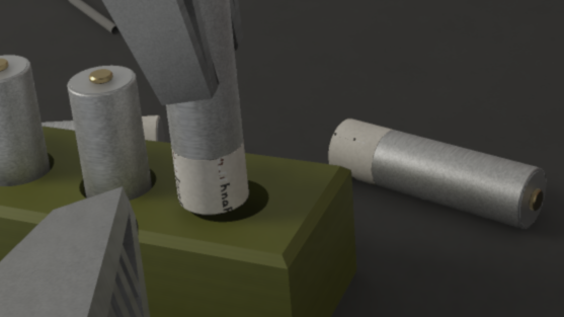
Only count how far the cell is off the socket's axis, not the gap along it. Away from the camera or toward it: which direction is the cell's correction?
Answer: Away from the camera.
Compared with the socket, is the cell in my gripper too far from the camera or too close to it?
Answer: It's too close to the camera.
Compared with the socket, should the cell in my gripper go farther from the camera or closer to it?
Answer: It should go farther from the camera.
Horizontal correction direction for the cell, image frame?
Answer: right
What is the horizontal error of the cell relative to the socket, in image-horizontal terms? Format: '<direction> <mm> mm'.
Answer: left 2.8 mm
